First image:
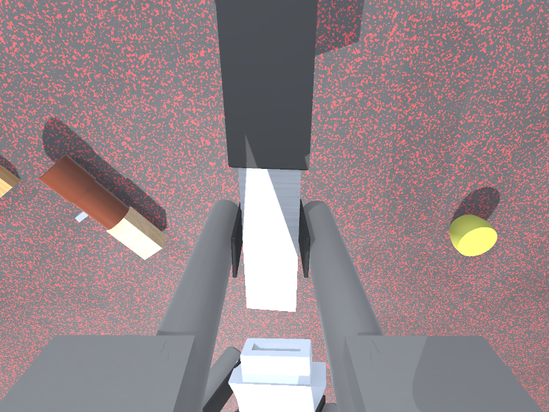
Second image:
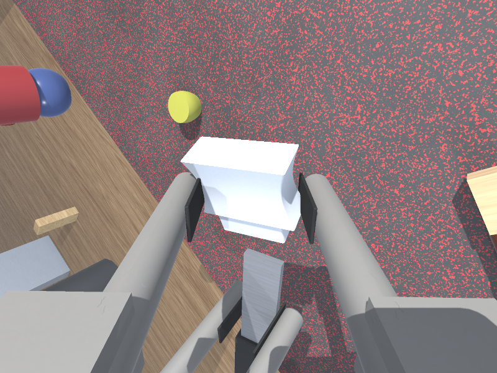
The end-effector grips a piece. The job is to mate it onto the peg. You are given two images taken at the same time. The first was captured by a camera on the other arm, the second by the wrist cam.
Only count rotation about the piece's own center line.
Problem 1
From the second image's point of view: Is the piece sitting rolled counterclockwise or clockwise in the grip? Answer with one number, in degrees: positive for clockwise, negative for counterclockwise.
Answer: 23
